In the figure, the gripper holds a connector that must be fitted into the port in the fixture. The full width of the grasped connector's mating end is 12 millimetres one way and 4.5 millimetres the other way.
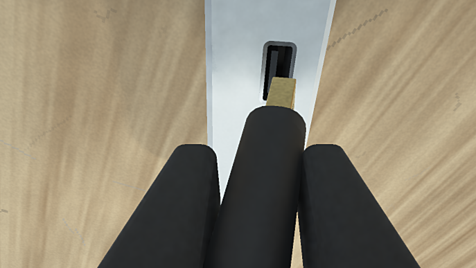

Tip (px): (283, 104)
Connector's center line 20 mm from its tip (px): (269, 174)
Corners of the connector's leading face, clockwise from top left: (272, 76), (296, 78), (292, 129), (271, 127)
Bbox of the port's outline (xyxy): [262, 44, 293, 101]
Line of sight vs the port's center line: 28°
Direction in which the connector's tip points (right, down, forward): [0.16, -0.73, 0.67]
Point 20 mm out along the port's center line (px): (283, 129)
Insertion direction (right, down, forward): [-0.02, -0.70, 0.72]
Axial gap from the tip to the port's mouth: 9 mm
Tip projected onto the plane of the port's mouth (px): (280, 81)
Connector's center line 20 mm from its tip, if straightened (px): (292, 170)
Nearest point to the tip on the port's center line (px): (279, 96)
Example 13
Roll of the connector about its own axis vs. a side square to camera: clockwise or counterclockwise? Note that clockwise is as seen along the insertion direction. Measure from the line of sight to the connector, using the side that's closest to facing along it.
Counterclockwise
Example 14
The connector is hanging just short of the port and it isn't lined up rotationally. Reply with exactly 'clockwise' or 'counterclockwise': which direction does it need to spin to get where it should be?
clockwise
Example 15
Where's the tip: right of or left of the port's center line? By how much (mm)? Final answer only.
0 mm
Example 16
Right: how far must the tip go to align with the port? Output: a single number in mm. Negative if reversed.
0
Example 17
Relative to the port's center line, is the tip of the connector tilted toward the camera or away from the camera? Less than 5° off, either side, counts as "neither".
neither
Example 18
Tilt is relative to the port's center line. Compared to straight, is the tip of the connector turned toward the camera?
Yes
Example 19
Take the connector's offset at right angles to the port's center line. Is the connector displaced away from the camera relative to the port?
Yes
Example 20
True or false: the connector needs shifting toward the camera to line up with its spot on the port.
True
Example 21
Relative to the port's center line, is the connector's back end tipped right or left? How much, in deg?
11° left
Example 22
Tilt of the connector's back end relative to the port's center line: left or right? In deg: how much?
11° left
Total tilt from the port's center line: 11°
